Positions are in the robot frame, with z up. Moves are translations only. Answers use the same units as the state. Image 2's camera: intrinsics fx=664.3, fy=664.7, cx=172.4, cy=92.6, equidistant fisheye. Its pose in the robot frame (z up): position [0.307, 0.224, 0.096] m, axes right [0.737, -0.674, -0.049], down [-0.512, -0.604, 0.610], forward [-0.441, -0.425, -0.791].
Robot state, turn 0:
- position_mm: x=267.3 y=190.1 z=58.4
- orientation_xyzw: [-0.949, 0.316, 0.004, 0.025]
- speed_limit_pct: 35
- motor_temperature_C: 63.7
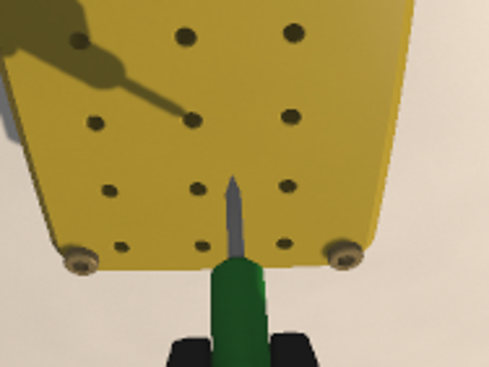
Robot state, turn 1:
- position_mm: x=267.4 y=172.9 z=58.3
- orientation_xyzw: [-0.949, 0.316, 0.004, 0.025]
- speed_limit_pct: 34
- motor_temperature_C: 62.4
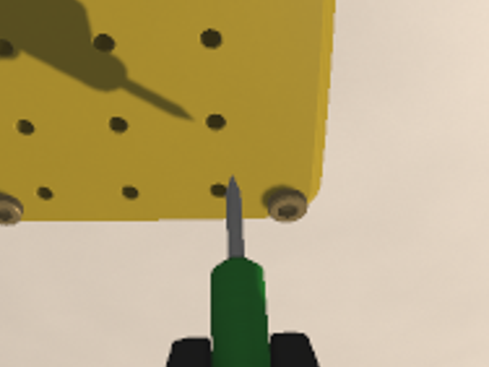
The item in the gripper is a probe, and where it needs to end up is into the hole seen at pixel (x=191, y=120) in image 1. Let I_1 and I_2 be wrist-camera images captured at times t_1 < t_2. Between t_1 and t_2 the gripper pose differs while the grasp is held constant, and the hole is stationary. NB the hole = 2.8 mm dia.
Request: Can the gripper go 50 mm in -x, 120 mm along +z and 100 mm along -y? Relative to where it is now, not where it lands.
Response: x=-50.0 y=-100.0 z=120.0

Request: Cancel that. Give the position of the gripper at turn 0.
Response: x=267.3 y=190.1 z=58.4

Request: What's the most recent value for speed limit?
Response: 34%
